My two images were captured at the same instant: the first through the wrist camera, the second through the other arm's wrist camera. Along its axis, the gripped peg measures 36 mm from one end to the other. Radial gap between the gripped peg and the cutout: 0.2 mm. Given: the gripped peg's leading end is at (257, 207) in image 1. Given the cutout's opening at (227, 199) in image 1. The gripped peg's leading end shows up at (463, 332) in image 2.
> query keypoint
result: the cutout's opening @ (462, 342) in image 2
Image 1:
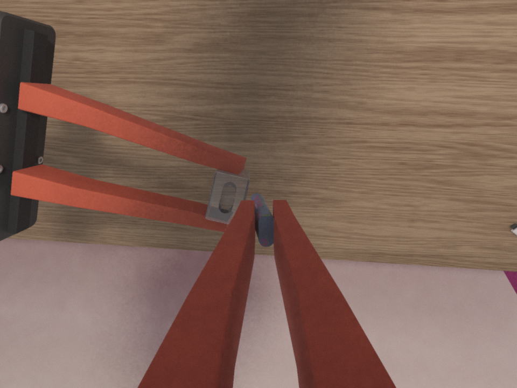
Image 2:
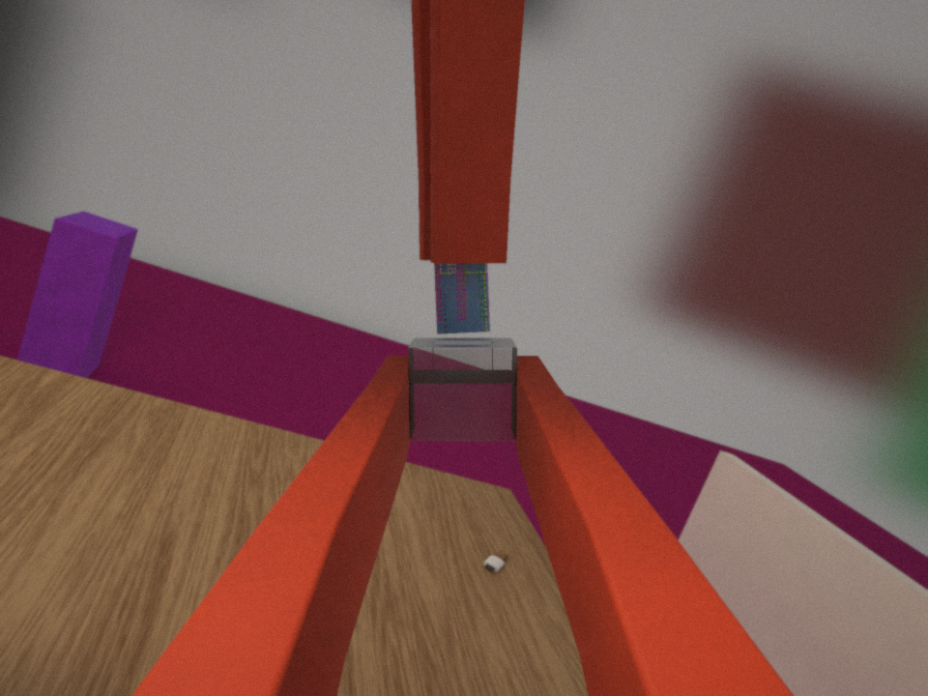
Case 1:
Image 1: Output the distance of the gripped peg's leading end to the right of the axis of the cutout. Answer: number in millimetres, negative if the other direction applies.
16

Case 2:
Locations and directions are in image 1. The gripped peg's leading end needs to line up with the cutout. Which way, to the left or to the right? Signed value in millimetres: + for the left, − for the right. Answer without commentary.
16

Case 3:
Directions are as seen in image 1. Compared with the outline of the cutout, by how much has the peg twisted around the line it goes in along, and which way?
Anticlockwise, 15°.

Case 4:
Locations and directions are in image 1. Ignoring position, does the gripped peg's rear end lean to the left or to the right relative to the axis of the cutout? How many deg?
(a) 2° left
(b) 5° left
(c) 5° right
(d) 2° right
c

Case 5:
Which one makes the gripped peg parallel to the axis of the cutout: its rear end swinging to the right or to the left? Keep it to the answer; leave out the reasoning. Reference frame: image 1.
left

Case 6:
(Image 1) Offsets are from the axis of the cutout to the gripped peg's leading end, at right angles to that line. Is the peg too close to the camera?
No.

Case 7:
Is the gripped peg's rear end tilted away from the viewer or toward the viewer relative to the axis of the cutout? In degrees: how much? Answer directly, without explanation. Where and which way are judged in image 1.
1° toward

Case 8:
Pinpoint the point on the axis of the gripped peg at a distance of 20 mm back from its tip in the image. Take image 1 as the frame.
(261, 219)

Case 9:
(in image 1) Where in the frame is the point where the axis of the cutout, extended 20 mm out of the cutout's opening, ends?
(224, 211)

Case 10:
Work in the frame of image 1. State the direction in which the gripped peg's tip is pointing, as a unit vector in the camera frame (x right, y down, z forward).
[-0.12, -0.24, 0.96]

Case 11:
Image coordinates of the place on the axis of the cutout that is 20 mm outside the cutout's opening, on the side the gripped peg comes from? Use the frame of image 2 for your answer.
(462, 265)

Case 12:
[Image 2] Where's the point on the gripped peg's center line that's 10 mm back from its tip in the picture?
(462, 297)

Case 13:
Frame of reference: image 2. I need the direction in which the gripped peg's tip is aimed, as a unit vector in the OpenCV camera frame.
[0.04, 1.00, 0.05]

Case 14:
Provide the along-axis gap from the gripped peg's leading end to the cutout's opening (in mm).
1

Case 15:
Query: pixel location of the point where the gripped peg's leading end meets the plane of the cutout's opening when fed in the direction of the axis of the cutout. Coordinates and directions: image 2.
(463, 334)

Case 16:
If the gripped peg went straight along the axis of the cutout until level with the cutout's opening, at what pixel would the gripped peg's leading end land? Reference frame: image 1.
(257, 207)

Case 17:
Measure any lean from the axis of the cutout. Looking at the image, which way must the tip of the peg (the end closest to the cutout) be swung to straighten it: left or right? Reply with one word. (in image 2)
left
